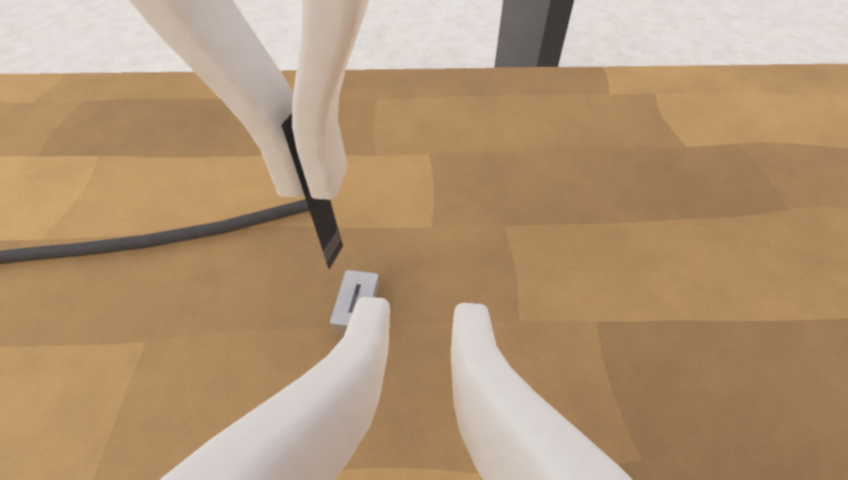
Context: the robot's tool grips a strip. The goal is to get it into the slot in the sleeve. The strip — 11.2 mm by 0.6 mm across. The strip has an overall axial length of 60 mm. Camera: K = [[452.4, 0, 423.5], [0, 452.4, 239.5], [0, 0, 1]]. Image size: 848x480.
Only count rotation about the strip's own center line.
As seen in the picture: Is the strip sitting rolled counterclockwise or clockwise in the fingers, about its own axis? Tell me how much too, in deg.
clockwise, 11°
